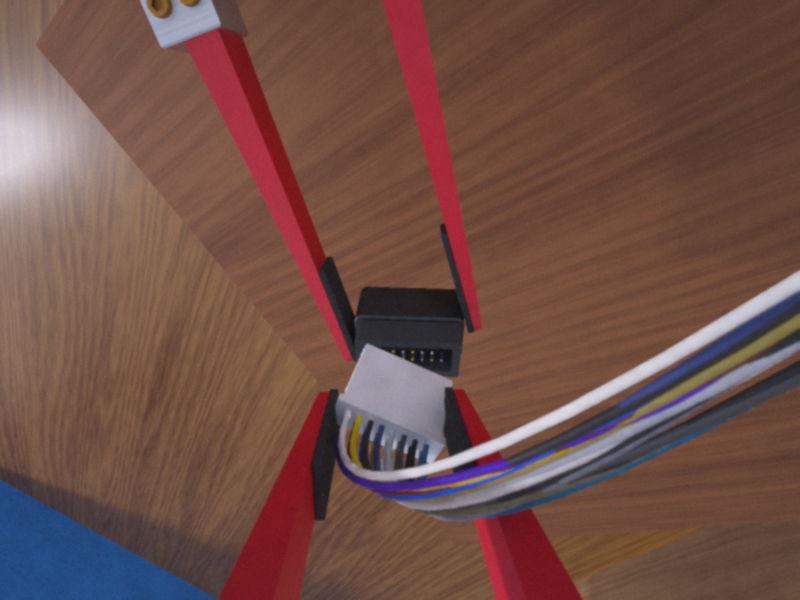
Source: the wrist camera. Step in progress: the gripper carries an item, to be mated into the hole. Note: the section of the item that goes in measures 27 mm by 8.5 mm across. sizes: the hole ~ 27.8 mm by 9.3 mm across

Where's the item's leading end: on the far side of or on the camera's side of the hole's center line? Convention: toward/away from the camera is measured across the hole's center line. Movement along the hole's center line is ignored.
camera's side

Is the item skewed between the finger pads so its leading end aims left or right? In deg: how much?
right, 15°

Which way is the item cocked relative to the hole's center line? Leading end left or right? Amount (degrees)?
right, 10°

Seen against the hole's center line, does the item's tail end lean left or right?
left

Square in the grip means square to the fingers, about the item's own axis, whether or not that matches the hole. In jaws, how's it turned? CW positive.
+20°

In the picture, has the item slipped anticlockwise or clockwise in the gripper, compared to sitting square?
clockwise

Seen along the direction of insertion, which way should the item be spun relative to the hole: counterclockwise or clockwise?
It should be spun counterclockwise.
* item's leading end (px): (405, 371)
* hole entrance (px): (407, 359)
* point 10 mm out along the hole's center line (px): (406, 382)
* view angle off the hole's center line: 42°
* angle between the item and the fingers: 25°
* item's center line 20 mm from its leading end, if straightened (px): (401, 426)
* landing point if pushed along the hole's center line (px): (406, 349)
